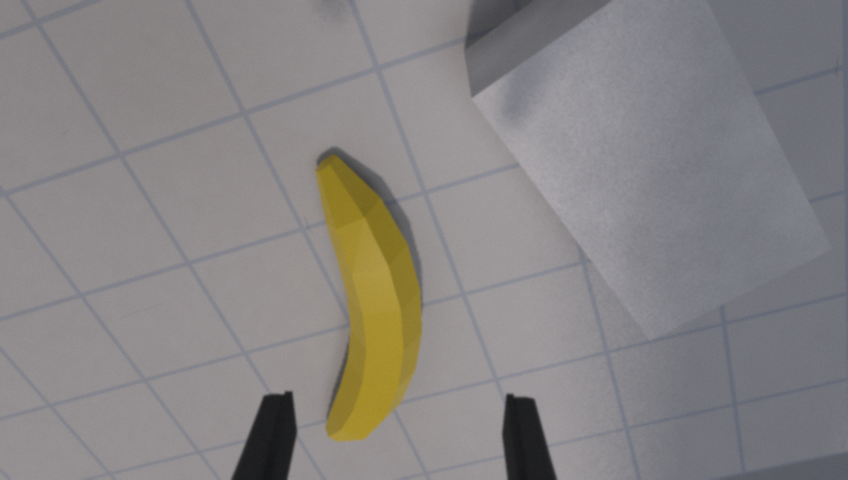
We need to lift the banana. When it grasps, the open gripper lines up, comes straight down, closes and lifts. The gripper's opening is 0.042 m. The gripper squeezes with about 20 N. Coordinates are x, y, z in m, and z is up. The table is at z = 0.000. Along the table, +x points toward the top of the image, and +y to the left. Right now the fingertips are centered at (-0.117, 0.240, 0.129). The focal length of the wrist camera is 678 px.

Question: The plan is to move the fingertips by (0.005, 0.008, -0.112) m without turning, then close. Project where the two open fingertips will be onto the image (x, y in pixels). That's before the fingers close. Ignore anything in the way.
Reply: (325, 153) and (449, 155)

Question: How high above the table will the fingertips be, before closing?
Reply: 0.017 m

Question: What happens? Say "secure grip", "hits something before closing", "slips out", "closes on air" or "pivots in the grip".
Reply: closes on air

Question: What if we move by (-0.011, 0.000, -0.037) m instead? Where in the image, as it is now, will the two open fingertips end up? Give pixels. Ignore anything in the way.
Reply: (323, 334) and (487, 336)

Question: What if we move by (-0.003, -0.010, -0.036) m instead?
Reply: (361, 314) and (529, 316)

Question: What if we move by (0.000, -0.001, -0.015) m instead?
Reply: (310, 359) and (500, 361)
